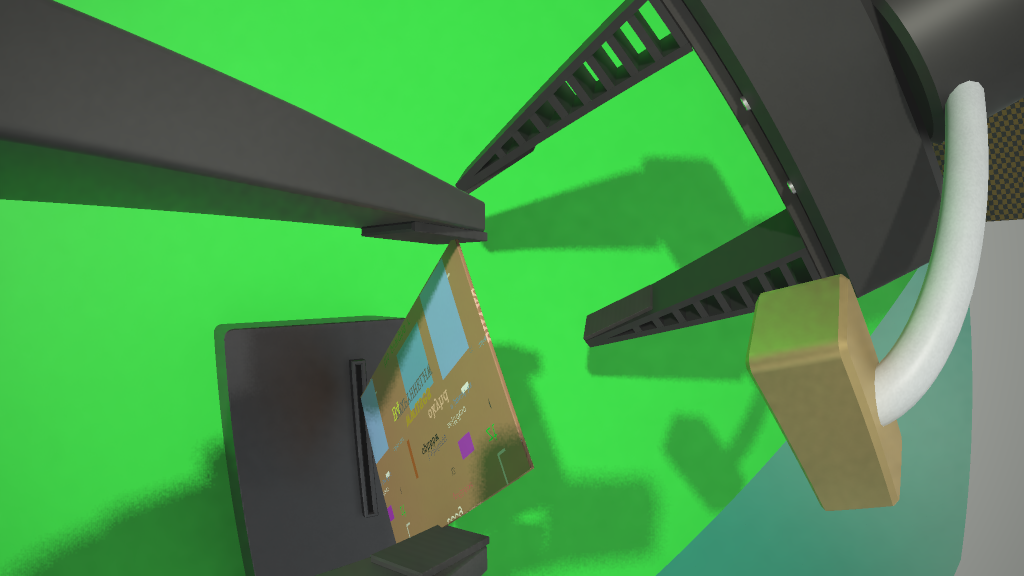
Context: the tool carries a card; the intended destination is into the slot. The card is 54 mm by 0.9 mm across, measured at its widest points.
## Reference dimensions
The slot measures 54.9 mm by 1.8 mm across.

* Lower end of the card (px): (379, 473)
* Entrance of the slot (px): (364, 441)
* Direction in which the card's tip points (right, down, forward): [-0.44, 0.56, 0.70]
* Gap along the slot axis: 23 mm
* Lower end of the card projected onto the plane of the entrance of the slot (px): (355, 456)
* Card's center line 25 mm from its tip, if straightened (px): (412, 495)
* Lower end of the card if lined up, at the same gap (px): (389, 456)

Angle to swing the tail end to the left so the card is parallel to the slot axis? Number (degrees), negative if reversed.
-2

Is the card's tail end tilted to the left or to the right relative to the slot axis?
Left

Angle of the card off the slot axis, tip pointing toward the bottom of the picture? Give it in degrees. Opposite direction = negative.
33

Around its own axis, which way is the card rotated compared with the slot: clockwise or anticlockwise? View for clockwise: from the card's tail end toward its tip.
Clockwise

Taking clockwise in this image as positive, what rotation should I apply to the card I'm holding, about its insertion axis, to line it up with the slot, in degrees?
-3°

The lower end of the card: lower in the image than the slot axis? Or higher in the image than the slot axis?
Lower
